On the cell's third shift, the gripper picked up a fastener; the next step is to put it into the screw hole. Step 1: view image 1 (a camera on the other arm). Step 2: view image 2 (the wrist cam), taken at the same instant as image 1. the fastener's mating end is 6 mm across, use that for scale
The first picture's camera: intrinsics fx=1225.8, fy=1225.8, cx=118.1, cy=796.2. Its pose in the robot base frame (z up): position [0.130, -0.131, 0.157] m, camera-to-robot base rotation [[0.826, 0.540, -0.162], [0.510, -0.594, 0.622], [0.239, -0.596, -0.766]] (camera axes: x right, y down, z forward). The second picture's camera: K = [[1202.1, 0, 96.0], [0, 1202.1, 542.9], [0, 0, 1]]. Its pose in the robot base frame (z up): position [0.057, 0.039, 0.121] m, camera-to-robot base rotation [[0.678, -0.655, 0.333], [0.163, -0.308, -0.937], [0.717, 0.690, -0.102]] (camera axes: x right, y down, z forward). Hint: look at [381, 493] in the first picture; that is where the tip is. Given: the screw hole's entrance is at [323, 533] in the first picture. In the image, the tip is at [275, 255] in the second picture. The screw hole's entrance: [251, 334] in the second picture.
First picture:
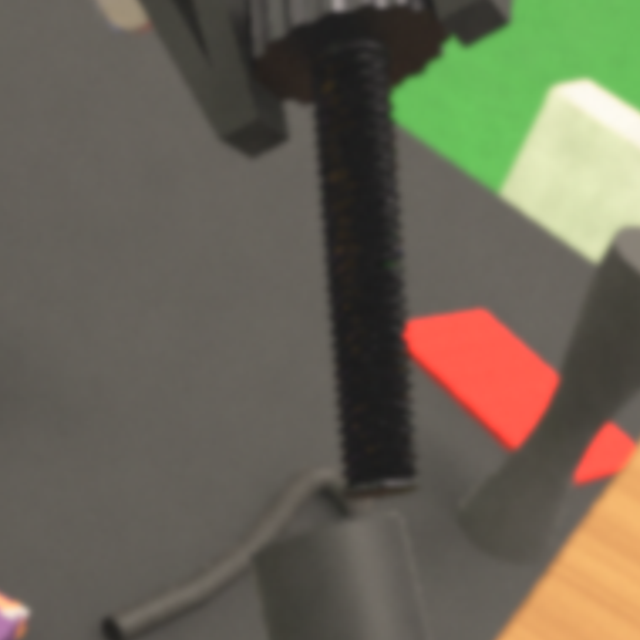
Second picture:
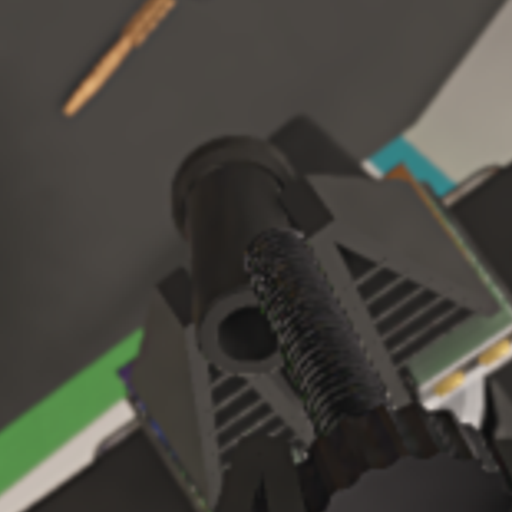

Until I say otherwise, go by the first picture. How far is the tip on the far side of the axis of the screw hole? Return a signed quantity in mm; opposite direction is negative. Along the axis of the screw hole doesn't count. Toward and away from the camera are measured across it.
10
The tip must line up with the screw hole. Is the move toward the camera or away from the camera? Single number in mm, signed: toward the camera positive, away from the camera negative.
10
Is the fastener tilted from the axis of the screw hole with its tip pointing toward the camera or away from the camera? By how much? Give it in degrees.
1° away
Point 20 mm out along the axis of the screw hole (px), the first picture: [258, 244]
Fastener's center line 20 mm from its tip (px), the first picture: [361, 219]
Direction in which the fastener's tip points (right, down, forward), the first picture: [0.09, 0.99, 0.09]
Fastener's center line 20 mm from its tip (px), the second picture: [338, 389]
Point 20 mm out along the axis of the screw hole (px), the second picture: [270, 475]
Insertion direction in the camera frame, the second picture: [0.01, -0.71, 0.70]
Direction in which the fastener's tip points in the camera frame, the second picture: [-0.13, -0.68, 0.72]
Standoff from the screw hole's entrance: 3 mm
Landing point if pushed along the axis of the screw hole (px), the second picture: [272, 237]
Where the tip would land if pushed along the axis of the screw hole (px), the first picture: [389, 531]
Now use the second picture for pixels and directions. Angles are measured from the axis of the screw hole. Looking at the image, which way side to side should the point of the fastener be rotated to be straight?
Right
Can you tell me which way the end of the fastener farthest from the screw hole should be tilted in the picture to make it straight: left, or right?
Left
